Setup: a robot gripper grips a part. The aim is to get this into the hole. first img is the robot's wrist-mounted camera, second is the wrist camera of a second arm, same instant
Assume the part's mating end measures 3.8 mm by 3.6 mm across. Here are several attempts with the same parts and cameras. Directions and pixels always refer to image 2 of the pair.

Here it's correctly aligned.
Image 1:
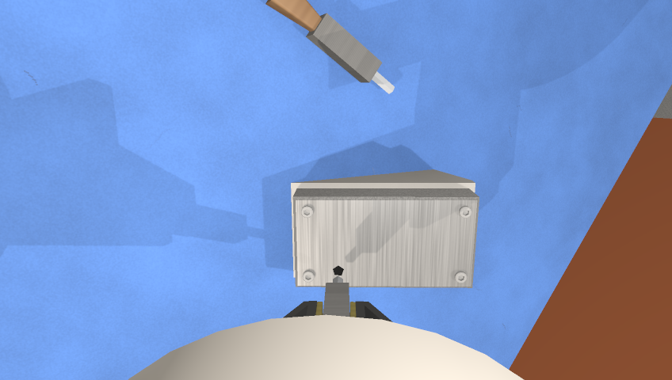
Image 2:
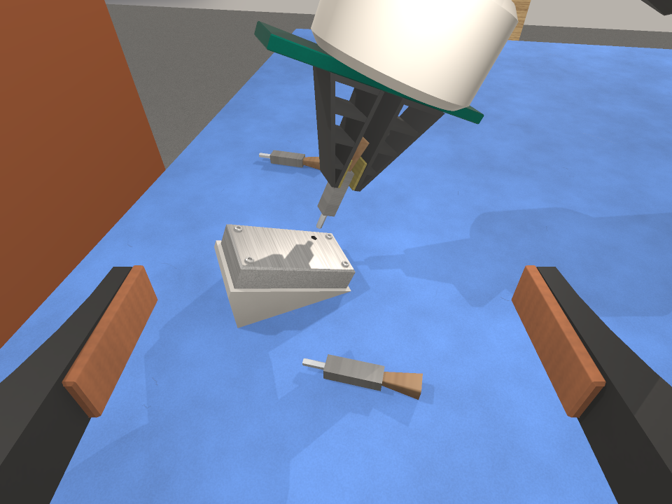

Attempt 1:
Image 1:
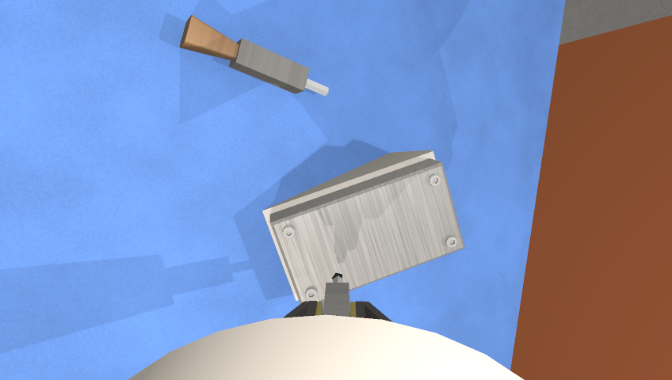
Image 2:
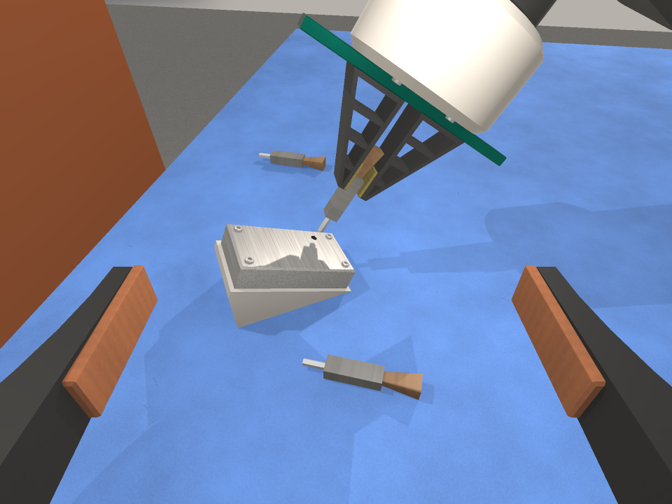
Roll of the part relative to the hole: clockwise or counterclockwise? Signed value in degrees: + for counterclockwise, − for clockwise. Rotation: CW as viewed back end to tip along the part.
-18
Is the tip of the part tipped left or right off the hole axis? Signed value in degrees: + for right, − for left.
-9
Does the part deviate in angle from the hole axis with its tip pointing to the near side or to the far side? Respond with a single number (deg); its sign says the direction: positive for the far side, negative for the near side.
-6
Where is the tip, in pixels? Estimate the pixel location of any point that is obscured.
(319, 230)
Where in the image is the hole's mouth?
(313, 237)
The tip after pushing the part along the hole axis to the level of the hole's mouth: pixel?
(315, 240)

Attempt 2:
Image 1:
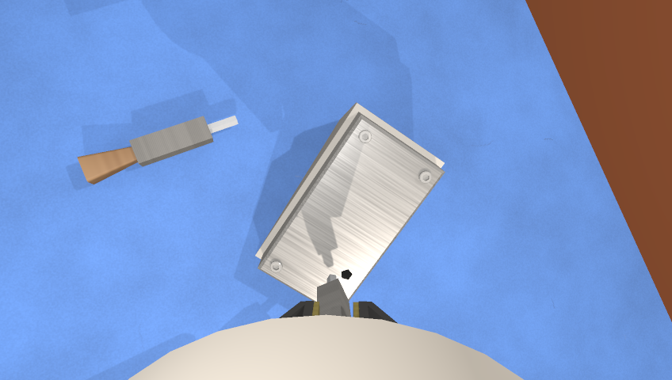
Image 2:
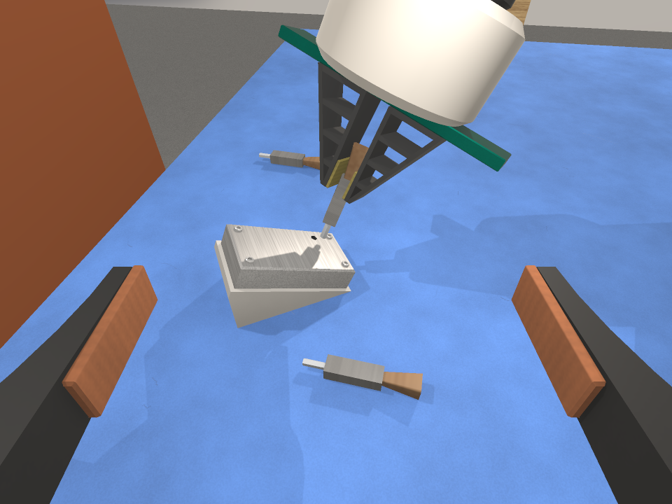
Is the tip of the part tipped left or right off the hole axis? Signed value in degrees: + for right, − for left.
1
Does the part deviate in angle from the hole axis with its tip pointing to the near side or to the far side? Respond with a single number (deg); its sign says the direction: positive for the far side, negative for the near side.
-1
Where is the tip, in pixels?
(322, 237)
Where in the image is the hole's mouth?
(313, 237)
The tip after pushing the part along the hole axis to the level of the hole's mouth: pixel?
(320, 243)

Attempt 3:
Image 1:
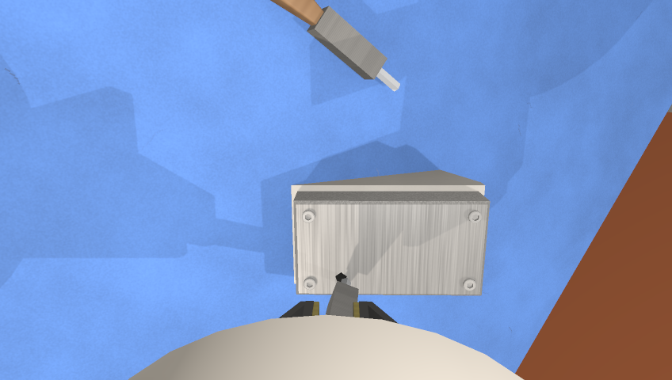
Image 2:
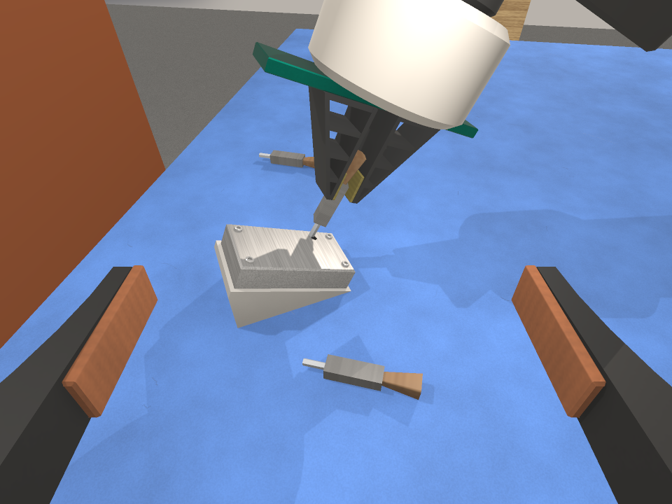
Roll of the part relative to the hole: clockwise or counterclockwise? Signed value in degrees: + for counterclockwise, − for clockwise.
-20
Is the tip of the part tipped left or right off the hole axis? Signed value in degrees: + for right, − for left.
-5
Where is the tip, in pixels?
(311, 235)
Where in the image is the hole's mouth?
(313, 237)
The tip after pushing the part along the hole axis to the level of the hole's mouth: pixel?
(310, 236)

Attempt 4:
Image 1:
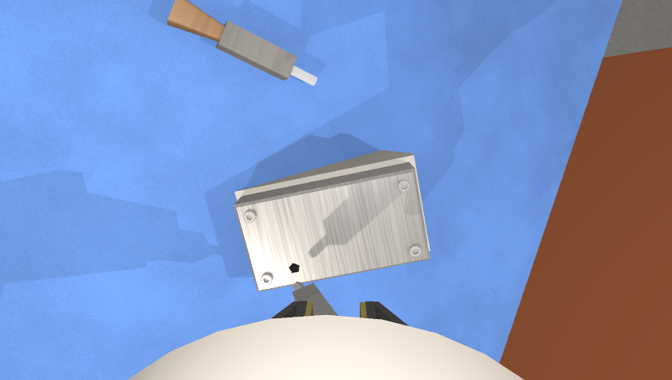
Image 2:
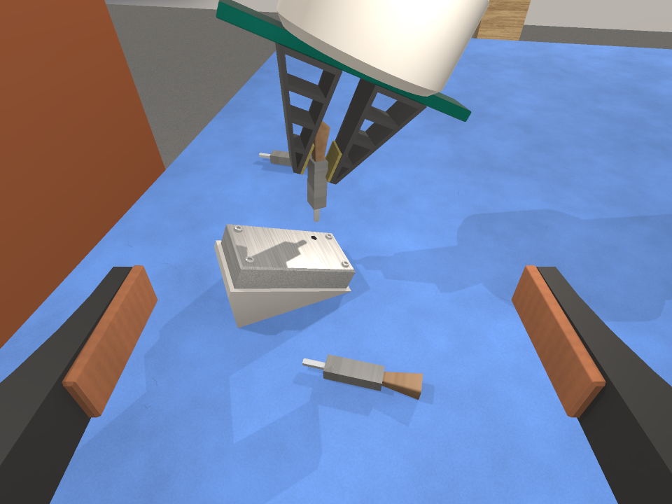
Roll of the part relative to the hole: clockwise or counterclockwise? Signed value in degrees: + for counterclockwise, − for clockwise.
3
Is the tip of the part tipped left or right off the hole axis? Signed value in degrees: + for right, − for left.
18
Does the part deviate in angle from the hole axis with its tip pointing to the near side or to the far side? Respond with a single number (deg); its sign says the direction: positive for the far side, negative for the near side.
10
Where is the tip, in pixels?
(316, 220)
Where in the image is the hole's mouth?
(313, 237)
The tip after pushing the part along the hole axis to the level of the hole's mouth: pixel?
(309, 235)
